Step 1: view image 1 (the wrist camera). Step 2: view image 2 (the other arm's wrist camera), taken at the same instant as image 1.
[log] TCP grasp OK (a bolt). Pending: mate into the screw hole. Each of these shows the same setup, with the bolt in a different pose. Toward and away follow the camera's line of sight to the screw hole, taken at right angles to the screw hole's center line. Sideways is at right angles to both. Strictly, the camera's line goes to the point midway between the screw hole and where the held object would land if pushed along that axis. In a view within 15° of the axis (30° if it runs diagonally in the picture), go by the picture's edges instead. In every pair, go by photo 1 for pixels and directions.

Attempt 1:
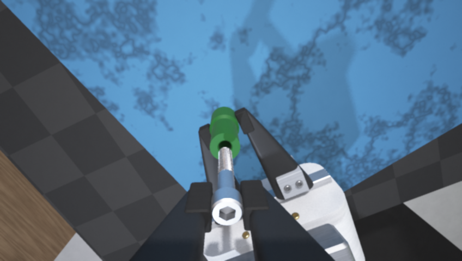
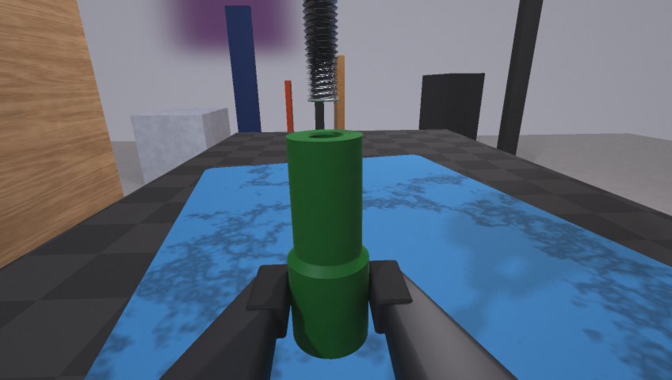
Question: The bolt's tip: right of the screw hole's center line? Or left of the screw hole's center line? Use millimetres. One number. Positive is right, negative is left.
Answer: 0.0
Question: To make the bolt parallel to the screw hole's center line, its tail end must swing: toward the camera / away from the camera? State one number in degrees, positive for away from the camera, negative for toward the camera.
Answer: 0
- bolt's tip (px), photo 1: (225, 152)
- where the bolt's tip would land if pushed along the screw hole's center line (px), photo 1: (225, 147)
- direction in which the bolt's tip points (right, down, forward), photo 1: [-0.04, -0.34, 0.94]

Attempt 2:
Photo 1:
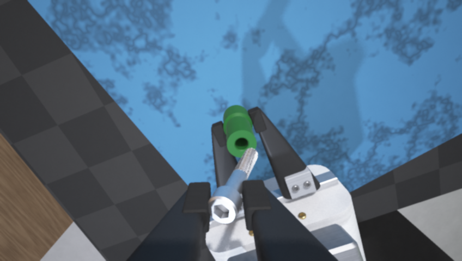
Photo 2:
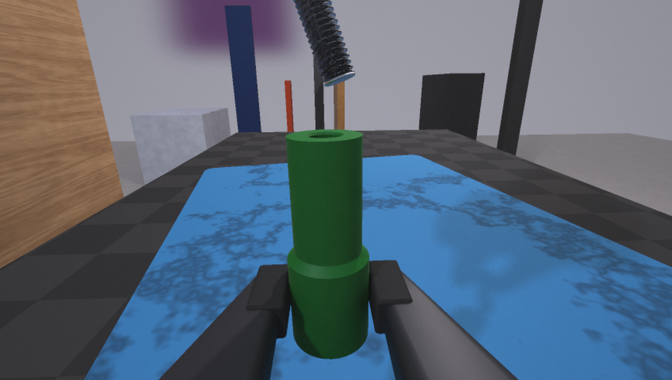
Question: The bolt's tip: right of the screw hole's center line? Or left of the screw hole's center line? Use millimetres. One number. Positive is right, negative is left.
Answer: 3.2
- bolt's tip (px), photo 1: (251, 153)
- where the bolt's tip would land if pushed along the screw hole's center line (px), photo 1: (248, 145)
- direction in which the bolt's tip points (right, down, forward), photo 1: [0.31, -0.32, 0.89]

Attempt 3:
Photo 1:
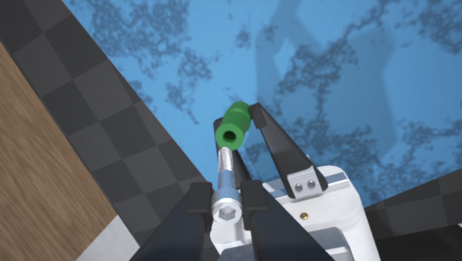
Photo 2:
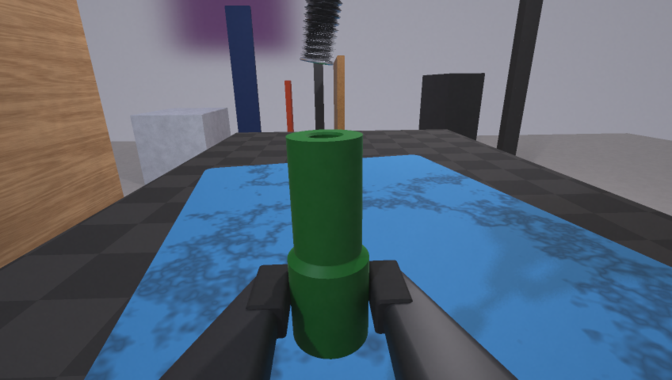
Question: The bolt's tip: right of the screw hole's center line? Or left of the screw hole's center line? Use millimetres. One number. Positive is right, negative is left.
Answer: 1.2
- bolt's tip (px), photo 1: (225, 152)
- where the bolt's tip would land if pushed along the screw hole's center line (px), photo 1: (229, 142)
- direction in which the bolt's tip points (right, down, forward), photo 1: [-0.04, -0.34, 0.94]
